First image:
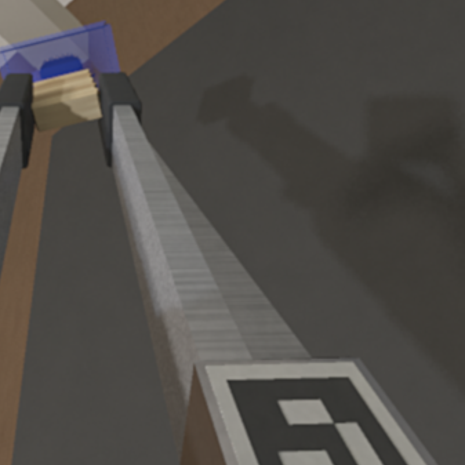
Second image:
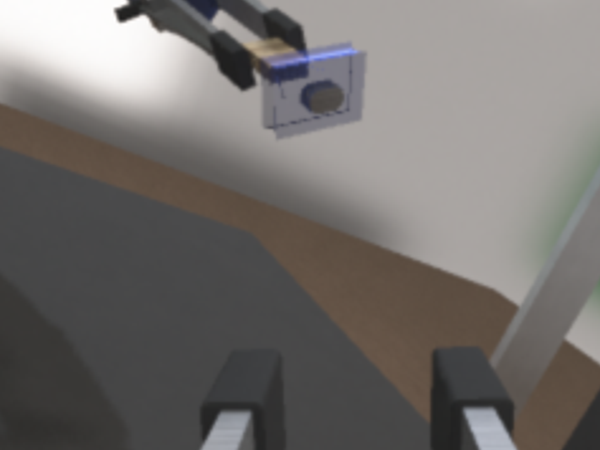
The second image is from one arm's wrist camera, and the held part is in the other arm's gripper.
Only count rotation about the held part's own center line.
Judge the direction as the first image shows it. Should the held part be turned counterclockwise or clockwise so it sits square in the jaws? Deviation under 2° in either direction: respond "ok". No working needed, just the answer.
Clockwise
